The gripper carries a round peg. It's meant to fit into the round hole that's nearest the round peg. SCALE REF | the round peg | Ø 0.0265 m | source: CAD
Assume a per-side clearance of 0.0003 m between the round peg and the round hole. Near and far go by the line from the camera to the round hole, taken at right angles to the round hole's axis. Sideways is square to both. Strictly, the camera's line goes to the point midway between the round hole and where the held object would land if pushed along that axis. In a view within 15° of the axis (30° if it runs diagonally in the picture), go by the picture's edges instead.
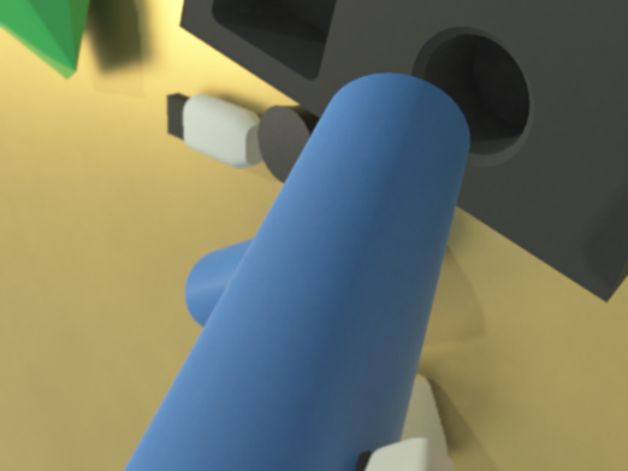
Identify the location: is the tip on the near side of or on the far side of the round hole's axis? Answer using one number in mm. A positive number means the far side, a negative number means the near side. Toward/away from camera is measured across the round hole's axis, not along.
-1

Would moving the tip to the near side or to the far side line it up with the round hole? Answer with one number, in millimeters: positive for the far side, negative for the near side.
+1

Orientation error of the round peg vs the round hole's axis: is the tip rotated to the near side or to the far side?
Far side

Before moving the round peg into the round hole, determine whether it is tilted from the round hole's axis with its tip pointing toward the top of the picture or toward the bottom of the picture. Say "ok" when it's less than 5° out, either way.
Up

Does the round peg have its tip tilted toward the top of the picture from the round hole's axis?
Yes
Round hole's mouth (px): [469, 97]
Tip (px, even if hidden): [399, 129]
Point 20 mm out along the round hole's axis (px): [411, 125]
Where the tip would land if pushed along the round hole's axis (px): [473, 94]
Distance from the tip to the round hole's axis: 1 mm
